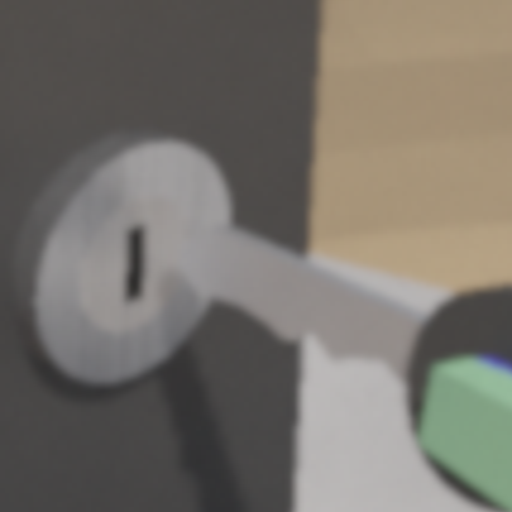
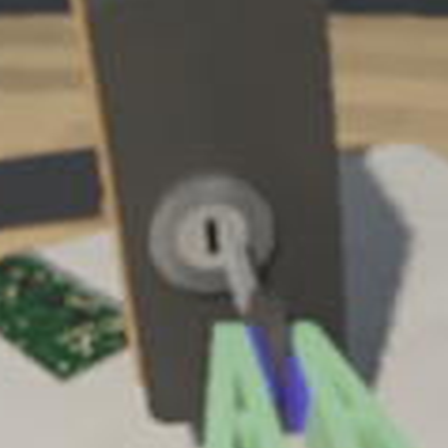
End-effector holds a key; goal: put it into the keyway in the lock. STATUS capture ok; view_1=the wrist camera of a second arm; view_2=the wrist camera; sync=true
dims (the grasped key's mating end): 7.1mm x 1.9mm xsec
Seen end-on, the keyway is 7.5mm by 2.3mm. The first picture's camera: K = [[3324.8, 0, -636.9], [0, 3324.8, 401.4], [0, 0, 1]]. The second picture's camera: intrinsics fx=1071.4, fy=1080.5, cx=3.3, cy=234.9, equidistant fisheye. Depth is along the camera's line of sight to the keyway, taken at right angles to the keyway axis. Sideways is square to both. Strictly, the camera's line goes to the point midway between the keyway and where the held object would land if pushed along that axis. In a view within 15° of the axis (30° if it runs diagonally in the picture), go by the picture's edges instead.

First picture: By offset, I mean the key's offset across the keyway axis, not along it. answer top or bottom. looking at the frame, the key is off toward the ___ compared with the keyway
top
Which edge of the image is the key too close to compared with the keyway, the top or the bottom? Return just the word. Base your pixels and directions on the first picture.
top
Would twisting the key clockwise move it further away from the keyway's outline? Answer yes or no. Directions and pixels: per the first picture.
Yes
